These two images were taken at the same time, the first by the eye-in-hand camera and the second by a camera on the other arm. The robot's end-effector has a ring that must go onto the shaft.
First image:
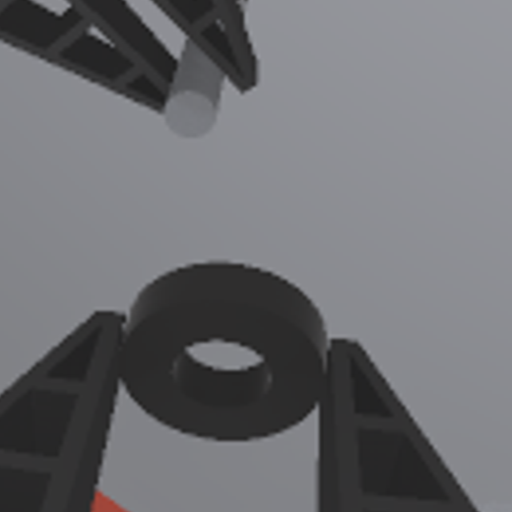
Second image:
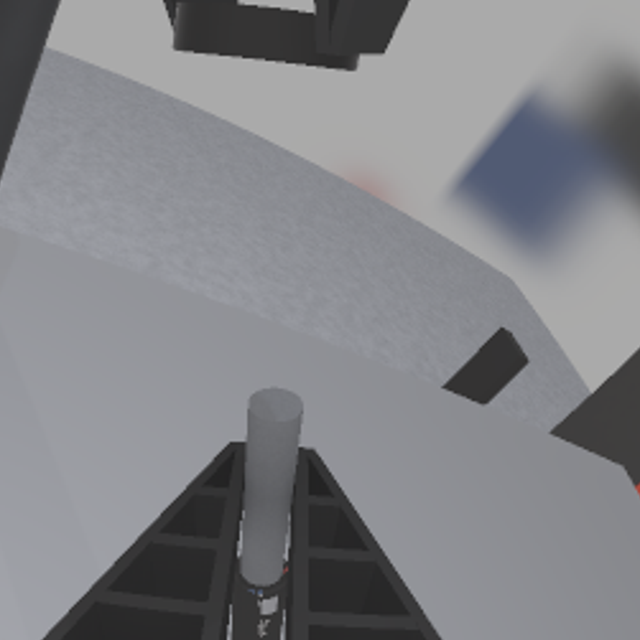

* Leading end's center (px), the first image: [226, 337]
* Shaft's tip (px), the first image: [190, 115]
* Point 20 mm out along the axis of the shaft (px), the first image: [178, 159]
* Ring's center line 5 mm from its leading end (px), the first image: [223, 359]
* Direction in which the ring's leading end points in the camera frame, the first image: [0.08, -0.69, 0.72]
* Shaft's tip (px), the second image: [276, 404]
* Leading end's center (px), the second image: [265, 57]
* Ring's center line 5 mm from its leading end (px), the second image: [268, 30]
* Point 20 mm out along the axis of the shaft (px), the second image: [283, 321]
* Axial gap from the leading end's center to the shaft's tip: 67.4 mm
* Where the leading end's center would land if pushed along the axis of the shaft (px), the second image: [247, 367]
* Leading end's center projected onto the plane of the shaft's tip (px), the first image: [250, 139]
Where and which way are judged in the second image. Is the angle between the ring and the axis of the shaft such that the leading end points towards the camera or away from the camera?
Towards
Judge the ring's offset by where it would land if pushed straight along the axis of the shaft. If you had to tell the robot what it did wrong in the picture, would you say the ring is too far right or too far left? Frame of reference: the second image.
I'd say it's too far left.
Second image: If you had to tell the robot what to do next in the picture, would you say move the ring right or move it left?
I'd say move it right.
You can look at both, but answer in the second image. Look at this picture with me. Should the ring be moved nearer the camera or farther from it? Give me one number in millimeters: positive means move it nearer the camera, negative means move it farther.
+12.7 mm
